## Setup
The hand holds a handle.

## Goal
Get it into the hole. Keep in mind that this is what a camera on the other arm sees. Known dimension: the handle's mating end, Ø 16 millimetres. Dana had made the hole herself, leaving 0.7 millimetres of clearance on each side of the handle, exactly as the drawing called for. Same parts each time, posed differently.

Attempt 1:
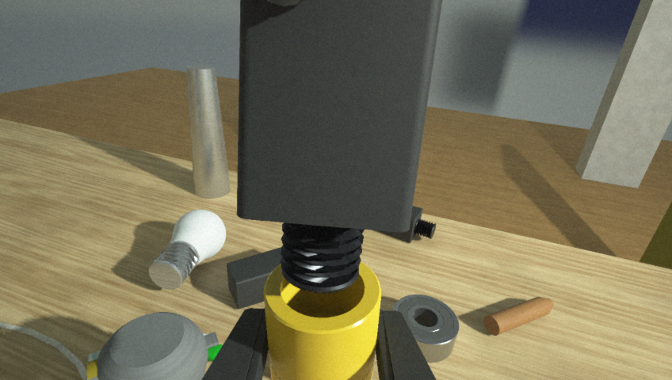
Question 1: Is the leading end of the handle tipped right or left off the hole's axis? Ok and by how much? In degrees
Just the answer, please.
Left, 4°

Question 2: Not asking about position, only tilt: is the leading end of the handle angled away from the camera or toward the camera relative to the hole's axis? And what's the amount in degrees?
Toward, 7°

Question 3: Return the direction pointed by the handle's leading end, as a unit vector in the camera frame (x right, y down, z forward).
[-0.08, 0.94, 0.34]

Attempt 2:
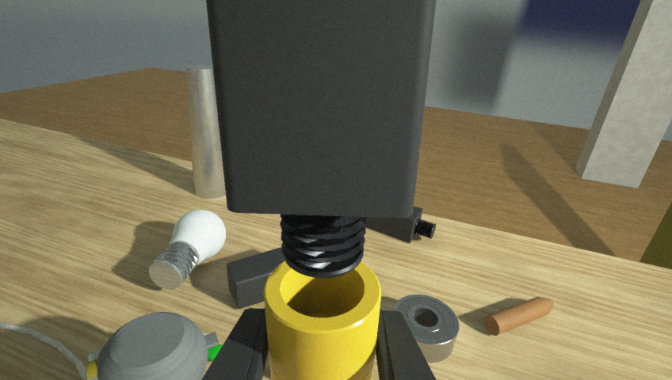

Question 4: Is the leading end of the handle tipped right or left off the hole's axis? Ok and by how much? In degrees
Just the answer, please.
0°

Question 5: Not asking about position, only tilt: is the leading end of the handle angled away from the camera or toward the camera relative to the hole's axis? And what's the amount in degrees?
0°

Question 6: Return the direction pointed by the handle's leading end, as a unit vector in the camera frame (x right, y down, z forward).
[-0.02, 0.89, 0.45]

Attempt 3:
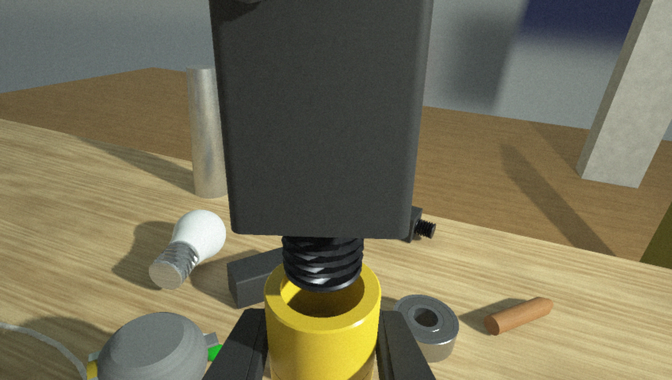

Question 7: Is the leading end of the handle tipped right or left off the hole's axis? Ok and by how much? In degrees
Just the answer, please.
0°

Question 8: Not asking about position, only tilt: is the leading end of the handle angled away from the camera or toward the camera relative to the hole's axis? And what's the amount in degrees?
0°

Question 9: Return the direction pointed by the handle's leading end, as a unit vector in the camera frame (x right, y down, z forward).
[-0.02, 0.89, 0.45]

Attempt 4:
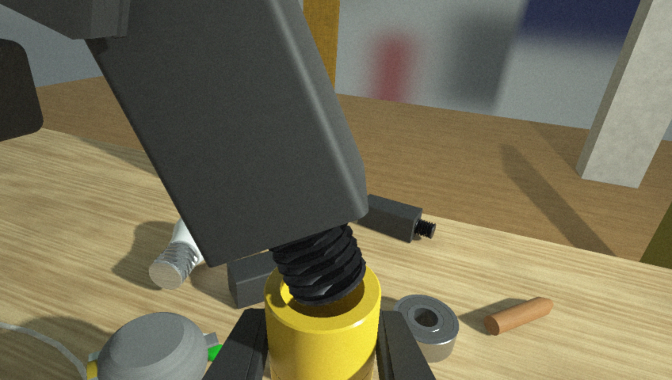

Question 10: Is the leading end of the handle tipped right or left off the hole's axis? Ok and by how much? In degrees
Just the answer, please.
Right, 22°

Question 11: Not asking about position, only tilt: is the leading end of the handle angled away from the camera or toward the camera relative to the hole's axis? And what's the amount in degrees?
Toward, 8°

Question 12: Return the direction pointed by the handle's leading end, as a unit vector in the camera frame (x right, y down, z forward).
[0.37, 0.88, 0.31]

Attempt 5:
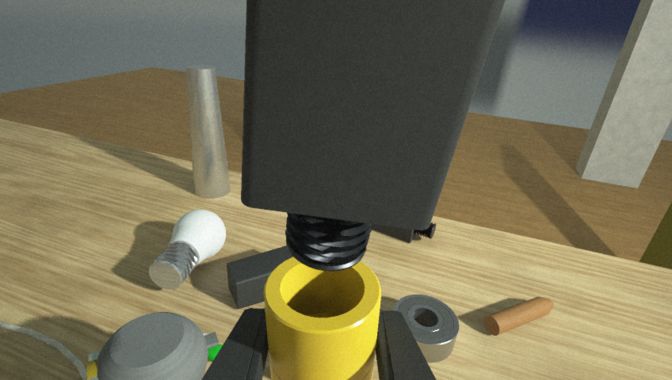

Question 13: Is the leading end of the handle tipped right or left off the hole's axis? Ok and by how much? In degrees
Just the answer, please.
Left, 7°

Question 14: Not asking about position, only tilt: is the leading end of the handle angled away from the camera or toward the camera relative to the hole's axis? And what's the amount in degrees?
Away, 7°

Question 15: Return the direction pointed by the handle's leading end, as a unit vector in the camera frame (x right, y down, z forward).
[-0.14, 0.82, 0.55]

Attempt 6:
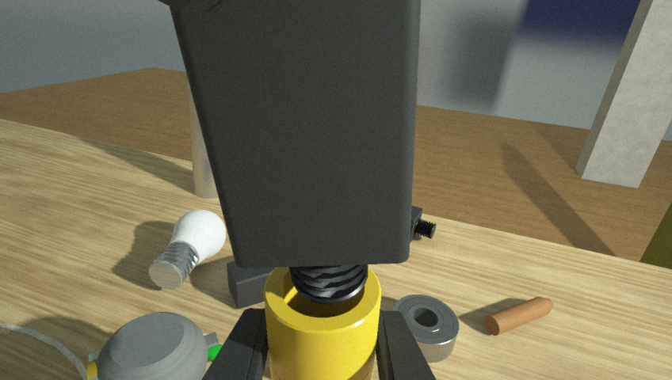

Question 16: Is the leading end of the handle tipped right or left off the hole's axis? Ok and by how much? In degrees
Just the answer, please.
Right, 5°

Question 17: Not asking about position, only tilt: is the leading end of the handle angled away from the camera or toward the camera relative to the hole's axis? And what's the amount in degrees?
Away, 7°

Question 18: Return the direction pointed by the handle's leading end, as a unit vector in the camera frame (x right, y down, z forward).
[0.06, 0.83, 0.56]

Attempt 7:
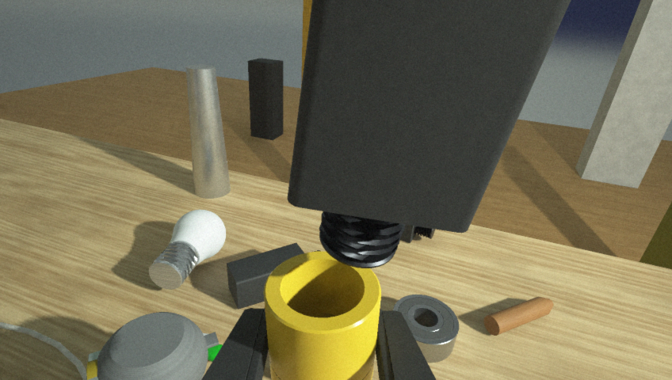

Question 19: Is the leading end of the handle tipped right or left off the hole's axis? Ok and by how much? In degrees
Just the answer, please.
Left, 8°

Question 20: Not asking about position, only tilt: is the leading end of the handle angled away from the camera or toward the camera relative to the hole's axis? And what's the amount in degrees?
Away, 8°

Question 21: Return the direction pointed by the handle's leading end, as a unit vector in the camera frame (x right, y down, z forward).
[-0.15, 0.81, 0.57]

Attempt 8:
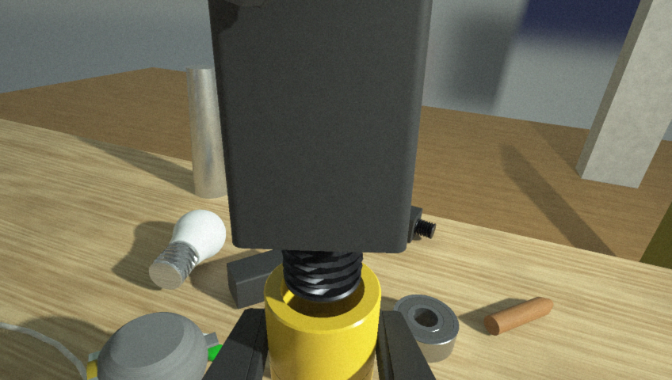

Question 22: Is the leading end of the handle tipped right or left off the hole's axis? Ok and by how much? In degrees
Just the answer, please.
0°

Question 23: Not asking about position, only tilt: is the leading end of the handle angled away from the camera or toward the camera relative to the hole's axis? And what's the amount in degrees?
0°

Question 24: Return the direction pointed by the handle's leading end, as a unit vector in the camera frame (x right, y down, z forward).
[-0.02, 0.89, 0.46]
